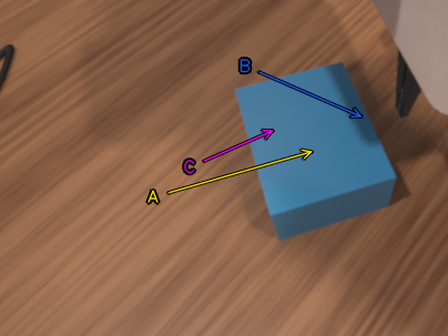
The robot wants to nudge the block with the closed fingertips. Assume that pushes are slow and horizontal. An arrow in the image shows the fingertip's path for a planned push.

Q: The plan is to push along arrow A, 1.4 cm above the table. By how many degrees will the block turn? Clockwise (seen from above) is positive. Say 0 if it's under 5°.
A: 0

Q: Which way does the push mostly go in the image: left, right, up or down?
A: right

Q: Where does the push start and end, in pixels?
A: From [168, 192] to [311, 151]
